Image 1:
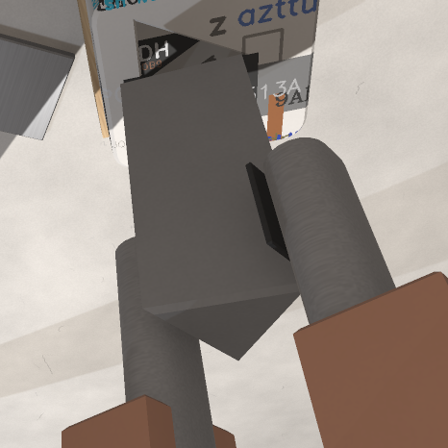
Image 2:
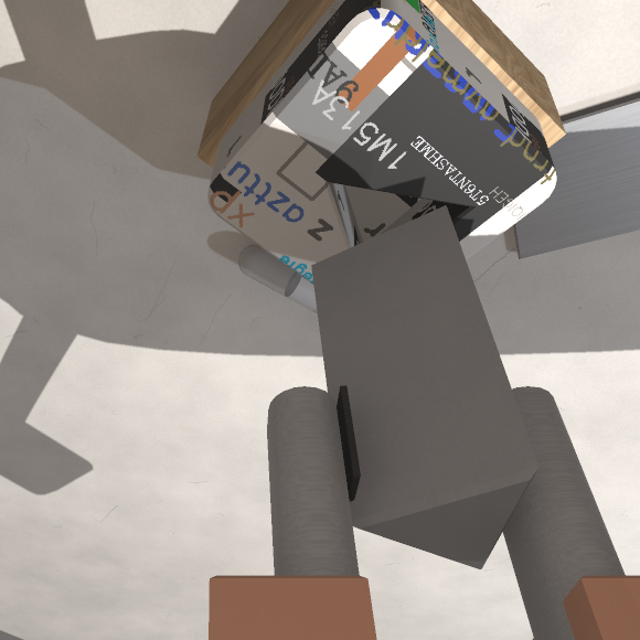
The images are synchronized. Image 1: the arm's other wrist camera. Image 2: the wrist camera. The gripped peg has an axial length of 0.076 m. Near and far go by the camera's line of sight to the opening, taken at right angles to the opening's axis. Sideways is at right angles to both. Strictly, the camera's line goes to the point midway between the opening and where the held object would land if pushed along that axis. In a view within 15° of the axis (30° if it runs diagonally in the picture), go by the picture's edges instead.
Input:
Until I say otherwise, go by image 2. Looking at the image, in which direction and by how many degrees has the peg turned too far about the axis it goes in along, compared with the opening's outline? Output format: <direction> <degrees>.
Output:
counterclockwise 36.8

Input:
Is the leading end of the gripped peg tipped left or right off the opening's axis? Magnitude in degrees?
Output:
6.7° left

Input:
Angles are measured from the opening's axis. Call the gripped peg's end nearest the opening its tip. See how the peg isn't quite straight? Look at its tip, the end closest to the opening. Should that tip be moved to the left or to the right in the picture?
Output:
Right
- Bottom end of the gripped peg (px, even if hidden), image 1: x=184, y=93
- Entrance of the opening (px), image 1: x=175, y=68
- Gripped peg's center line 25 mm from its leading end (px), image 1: x=196, y=153
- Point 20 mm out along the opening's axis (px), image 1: x=190, y=106
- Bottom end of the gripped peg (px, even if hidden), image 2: x=389, y=262
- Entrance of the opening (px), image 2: x=387, y=230
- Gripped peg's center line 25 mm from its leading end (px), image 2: x=406, y=331
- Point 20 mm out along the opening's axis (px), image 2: x=389, y=280
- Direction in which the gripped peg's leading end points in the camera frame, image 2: [0.00, -0.76, 0.65]
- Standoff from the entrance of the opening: 13.1 mm
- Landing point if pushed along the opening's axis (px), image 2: x=388, y=230
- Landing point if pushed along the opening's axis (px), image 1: x=174, y=69

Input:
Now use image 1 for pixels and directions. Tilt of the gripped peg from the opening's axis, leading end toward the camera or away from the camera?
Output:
Toward

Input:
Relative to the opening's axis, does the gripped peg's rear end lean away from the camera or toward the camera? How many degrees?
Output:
2.9° away
